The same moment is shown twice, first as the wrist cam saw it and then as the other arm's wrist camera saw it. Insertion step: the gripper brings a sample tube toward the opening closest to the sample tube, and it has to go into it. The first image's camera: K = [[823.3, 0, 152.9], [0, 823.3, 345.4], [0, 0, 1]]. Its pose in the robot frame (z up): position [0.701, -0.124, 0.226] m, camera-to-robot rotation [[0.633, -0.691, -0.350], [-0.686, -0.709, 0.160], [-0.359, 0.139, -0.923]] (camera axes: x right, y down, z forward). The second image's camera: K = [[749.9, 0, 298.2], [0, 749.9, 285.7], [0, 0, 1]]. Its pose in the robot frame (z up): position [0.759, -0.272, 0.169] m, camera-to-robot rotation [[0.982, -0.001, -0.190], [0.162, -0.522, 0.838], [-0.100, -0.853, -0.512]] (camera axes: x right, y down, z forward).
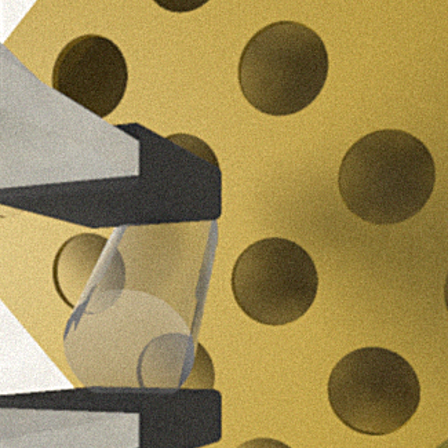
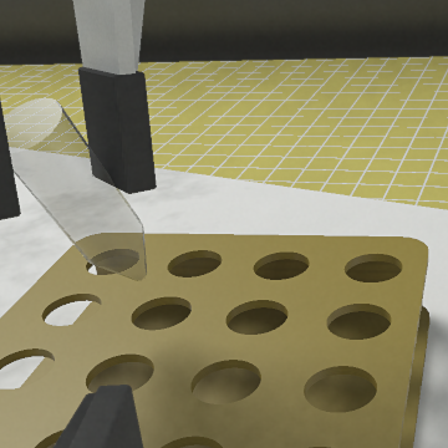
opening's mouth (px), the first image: (179, 177)
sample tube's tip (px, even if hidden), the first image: (179, 201)
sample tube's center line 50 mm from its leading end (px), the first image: (143, 304)
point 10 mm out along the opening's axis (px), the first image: (165, 175)
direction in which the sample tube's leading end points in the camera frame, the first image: [0.15, -0.49, 0.86]
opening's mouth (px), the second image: (161, 312)
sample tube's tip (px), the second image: (140, 274)
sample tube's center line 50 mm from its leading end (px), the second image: (57, 166)
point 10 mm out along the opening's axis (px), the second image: (155, 288)
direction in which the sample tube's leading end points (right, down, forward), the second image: [0.28, 0.58, 0.77]
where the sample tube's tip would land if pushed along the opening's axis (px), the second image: (153, 328)
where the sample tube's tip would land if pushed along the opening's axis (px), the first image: (208, 203)

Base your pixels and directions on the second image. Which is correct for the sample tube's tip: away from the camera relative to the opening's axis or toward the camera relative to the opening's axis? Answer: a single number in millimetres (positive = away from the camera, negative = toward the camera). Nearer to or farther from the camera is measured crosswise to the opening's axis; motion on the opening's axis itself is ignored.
-9.0

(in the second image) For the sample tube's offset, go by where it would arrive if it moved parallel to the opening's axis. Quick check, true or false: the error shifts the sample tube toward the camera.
True

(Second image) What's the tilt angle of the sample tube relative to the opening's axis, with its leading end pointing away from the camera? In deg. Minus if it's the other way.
18

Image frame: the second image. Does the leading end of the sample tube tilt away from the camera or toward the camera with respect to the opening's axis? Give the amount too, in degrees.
away, 18 degrees

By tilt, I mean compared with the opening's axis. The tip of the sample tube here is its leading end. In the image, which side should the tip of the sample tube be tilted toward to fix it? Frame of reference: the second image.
Left

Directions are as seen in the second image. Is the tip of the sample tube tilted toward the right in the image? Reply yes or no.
yes

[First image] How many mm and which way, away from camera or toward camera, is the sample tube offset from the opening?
8.1 mm toward the camera.

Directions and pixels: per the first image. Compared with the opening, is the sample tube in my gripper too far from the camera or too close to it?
It's too close to the camera.
